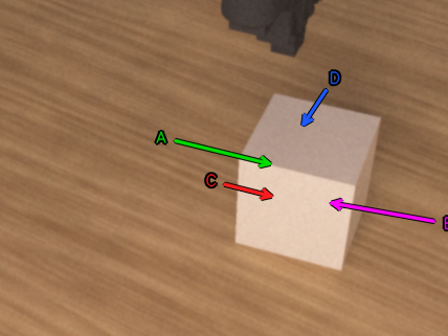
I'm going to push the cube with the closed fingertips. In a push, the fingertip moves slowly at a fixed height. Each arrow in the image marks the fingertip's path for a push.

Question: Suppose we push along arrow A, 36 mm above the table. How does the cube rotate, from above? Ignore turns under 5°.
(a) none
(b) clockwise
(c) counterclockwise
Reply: a
